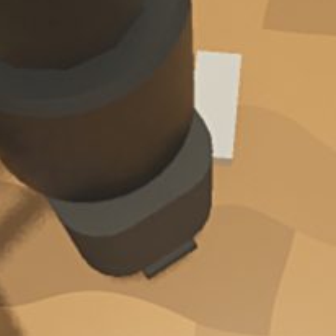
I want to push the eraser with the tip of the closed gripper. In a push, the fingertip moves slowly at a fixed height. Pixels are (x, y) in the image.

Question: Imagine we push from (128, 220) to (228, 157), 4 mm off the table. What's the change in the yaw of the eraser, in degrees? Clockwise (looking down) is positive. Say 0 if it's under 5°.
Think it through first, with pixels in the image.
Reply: In the image, it goes mostly right.
The center of mass is at (214, 107).
The push's line passes below the center of mass.
Pushing right, below the center of mass, turns it counterclockwise.
Answer: -17
